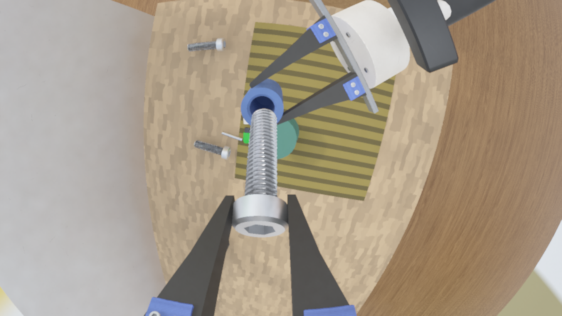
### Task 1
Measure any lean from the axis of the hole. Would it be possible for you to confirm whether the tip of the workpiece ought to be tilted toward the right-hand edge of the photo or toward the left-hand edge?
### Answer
It ought to be tilted toward the right-hand edge.

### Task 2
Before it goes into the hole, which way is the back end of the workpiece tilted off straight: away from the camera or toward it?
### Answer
The back end is tilted 23° away from the camera.

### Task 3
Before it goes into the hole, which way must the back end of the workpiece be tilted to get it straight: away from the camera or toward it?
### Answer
The back end must be tilted 23° toward the camera.

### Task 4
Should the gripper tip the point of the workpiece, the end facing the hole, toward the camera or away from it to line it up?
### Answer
Away from it

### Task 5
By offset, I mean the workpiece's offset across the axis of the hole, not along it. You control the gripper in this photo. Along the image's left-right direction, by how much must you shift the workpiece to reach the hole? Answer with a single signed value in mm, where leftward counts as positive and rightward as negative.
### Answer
+3.4 mm

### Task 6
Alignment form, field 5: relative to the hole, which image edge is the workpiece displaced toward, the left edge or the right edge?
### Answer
Right edge

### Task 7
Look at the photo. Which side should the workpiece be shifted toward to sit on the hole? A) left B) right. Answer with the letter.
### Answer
A

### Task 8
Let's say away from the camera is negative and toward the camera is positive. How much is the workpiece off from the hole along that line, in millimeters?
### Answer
-3.9 mm

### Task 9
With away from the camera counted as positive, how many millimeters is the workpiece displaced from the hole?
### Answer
3.9 mm
